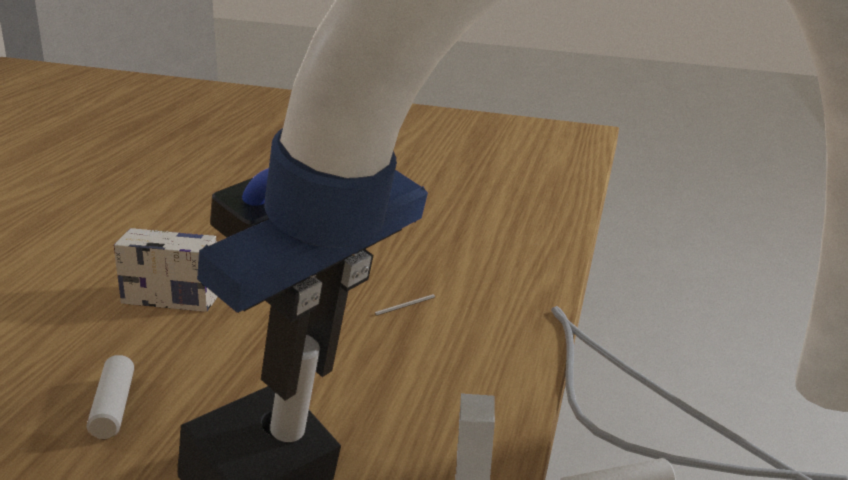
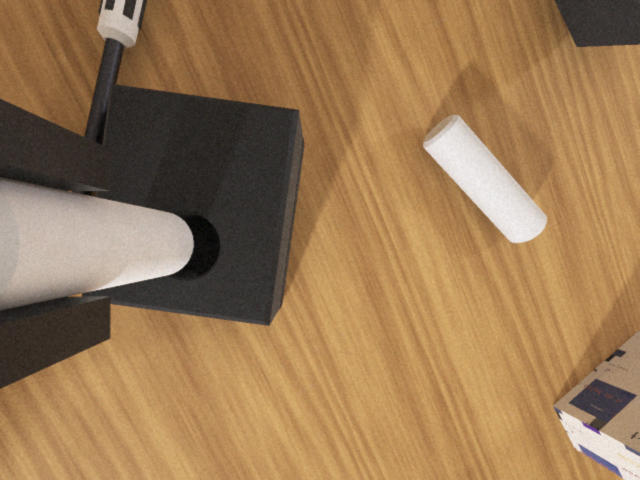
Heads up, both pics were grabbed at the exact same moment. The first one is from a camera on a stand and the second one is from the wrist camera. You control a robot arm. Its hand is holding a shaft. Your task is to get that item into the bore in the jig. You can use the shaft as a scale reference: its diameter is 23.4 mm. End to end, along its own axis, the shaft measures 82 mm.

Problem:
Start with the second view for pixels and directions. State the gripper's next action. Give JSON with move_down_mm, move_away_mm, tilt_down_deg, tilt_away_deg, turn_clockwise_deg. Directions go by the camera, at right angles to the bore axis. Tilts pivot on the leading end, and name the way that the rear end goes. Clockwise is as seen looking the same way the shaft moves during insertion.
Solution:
{"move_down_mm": 0.8, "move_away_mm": -8.4, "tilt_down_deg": 0, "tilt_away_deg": 0, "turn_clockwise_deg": 0}
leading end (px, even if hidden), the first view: (287, 430)
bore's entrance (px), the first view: (279, 422)
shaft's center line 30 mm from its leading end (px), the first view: (292, 400)
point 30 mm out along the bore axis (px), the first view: (284, 393)
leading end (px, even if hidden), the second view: (163, 243)
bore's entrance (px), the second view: (186, 245)
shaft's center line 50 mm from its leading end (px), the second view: (73, 243)
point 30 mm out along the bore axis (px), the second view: (149, 246)
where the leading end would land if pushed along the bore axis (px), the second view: (163, 243)
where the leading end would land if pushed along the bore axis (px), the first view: (287, 430)
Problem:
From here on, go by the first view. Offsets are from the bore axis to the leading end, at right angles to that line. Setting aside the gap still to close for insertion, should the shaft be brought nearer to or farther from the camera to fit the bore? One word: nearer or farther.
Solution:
farther
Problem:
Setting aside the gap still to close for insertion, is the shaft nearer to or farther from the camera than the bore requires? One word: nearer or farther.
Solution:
nearer
